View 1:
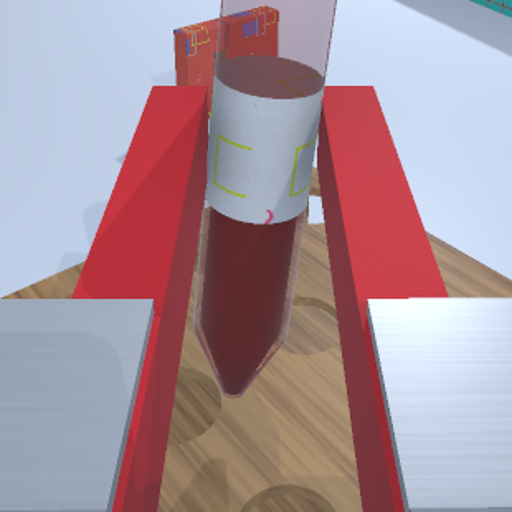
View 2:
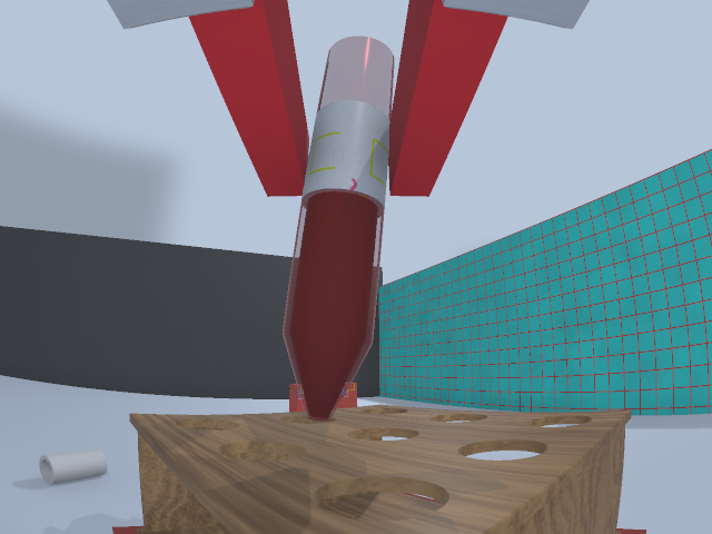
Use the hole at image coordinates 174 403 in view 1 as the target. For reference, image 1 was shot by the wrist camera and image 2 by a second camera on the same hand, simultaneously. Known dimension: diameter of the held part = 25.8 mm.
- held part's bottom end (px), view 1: (233, 389)
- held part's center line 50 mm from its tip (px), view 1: (250, 239)
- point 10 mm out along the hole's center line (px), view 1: (173, 377)
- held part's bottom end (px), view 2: (318, 419)
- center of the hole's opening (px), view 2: (262, 450)
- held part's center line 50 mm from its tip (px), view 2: (337, 249)
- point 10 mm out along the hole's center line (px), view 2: (261, 418)
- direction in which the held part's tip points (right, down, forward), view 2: [-0.10, 0.96, -0.25]
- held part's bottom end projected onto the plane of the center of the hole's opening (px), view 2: (318, 457)
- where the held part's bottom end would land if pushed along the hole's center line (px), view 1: (233, 419)
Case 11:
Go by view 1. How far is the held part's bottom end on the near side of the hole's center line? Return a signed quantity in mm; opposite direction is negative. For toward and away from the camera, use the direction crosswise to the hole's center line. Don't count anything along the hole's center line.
7.4
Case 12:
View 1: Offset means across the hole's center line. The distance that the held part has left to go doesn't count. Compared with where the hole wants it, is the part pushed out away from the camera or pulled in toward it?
Pulled in
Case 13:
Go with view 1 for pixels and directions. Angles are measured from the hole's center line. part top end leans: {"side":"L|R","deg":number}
{"side":"R","deg":6}
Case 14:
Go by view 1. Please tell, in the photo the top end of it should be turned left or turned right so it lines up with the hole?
left
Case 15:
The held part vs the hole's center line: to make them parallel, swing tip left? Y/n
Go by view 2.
no
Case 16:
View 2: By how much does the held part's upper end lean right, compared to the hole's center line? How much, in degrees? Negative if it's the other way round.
6
